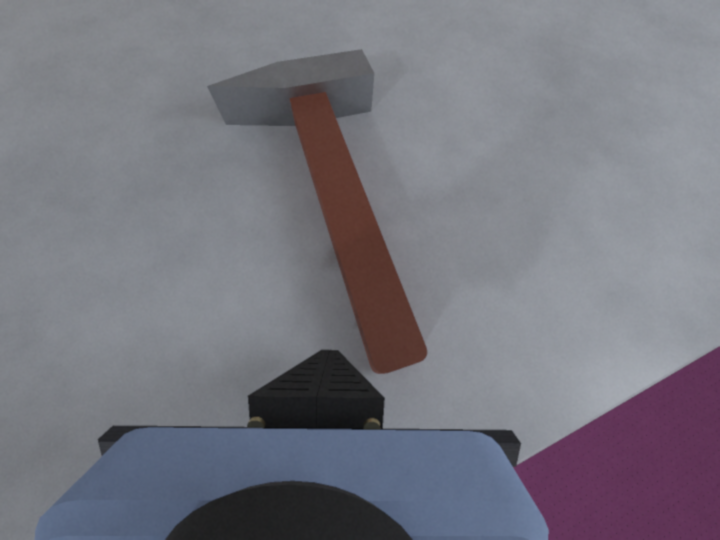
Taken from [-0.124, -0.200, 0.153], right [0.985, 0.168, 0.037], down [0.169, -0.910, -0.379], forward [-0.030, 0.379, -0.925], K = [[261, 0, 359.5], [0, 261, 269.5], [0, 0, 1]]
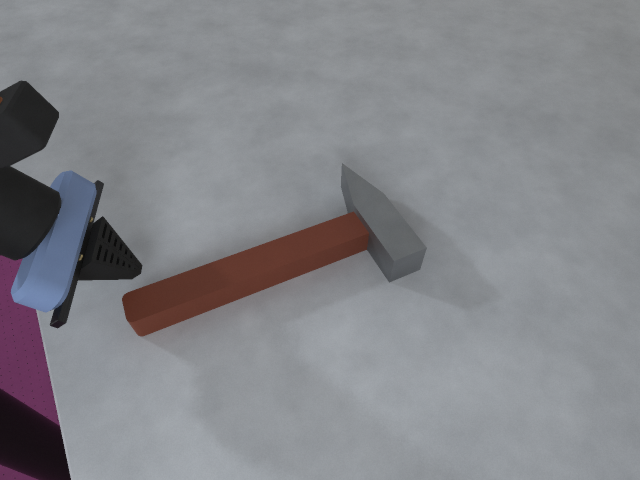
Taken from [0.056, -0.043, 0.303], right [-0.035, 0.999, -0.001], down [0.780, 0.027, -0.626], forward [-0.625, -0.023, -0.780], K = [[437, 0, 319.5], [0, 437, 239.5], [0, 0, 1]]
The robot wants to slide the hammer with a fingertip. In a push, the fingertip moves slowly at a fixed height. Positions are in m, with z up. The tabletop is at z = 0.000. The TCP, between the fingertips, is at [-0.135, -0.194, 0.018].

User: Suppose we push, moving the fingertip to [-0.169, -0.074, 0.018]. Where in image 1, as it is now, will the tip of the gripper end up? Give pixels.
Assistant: [317, 163]

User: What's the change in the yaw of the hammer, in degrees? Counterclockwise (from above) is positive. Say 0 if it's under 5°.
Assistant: 8
